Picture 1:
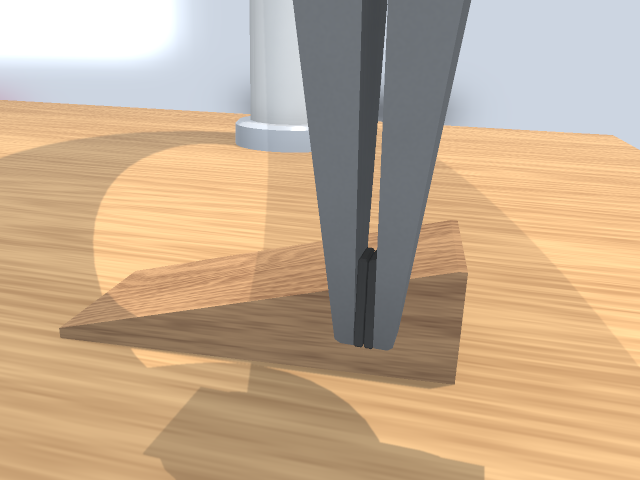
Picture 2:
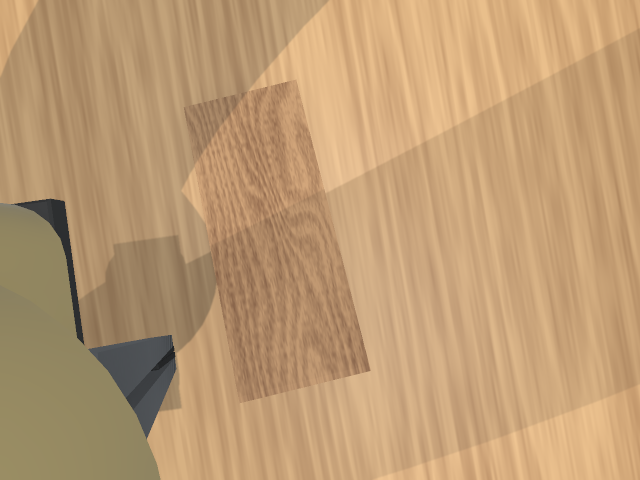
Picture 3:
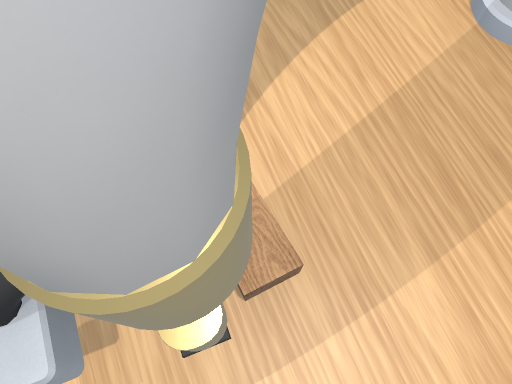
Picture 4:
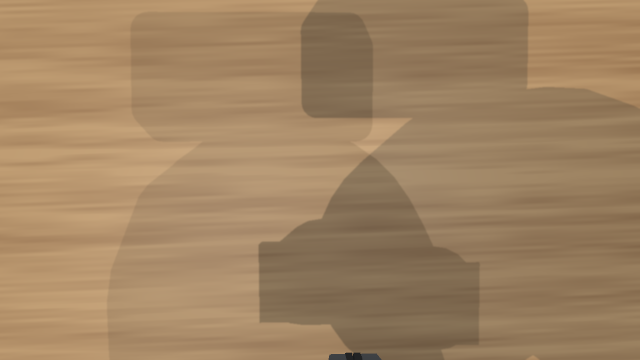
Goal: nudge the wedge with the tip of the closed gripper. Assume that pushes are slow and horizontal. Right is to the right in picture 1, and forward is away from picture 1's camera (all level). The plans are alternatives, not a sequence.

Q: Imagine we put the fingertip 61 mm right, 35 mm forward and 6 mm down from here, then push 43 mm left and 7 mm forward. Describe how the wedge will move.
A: It slides along with almost no turn.

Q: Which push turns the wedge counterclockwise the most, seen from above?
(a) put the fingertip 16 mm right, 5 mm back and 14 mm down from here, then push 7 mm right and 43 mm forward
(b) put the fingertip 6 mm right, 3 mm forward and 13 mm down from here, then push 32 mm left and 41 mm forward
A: (a)

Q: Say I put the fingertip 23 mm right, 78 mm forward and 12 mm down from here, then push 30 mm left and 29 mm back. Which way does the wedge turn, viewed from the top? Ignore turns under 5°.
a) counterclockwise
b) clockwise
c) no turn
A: b

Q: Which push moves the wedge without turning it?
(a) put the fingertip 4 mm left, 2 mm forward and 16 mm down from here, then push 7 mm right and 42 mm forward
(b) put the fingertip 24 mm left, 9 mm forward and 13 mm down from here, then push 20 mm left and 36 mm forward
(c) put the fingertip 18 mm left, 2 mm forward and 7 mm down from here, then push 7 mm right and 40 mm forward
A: (c)

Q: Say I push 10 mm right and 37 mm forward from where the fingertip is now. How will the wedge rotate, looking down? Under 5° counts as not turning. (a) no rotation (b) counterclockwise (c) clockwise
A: b

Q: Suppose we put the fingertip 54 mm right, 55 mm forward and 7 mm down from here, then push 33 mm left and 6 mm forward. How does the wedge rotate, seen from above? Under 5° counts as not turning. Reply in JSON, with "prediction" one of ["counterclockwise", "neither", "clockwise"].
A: {"prediction": "counterclockwise"}

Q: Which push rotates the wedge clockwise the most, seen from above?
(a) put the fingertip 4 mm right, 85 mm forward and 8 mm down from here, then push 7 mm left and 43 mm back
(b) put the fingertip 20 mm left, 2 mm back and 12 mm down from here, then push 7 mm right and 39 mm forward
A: (a)
